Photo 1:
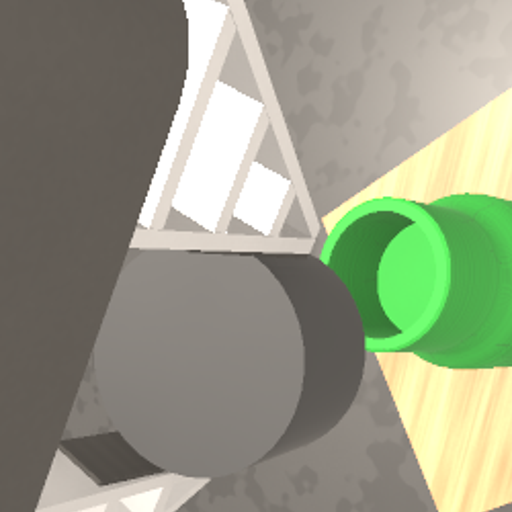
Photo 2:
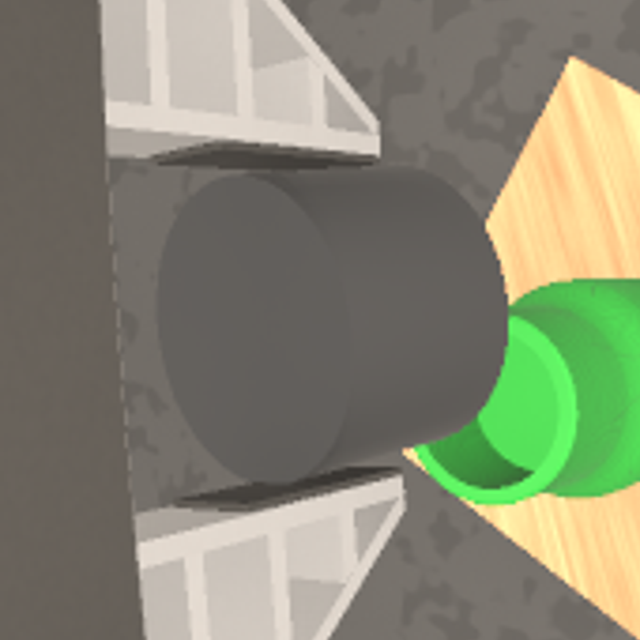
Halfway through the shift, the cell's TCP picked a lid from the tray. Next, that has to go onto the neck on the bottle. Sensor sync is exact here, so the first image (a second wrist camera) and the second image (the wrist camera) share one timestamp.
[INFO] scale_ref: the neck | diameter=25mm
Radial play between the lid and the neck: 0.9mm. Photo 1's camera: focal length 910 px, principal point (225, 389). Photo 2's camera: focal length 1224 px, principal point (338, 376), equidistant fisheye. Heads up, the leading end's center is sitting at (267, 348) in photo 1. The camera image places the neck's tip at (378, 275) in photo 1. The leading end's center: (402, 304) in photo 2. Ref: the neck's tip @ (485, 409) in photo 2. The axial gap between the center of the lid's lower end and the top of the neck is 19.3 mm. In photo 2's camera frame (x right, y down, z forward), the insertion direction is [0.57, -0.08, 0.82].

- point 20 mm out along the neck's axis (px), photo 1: (304, 268)
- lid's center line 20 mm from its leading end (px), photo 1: (202, 357)
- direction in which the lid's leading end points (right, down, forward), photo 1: [0.47, -0.10, 0.88]
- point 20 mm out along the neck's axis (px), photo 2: (401, 427)
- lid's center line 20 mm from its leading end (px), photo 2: (264, 328)
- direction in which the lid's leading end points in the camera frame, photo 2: [0.73, -0.16, 0.66]
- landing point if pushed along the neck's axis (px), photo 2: (484, 300)
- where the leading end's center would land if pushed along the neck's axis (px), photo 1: (340, 346)
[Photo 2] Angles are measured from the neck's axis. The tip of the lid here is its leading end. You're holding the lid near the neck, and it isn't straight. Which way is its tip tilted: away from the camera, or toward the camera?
toward
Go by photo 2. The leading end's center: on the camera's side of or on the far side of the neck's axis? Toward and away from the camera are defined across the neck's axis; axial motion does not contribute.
camera's side
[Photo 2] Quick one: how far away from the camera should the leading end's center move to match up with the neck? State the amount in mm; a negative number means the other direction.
2
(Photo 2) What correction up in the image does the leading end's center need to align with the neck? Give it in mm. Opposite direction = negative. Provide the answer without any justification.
-14
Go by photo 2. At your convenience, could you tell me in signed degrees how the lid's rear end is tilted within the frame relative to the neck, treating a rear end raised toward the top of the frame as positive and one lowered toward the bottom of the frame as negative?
-3.5°
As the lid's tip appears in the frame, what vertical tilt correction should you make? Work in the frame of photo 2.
Tip tilted down
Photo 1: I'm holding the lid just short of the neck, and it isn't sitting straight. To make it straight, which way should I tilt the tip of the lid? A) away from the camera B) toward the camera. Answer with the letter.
B
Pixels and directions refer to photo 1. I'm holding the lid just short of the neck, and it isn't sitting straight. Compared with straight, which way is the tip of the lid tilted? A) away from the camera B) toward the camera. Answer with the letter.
A
